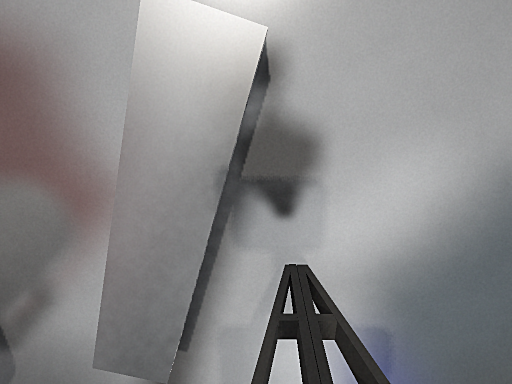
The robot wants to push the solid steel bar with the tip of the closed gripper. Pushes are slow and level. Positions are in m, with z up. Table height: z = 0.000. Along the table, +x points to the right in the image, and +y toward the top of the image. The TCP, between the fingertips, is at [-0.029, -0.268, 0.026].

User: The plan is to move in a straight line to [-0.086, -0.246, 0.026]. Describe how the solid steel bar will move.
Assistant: It slides, and turns counterclockwise by about 20° (seen from above).
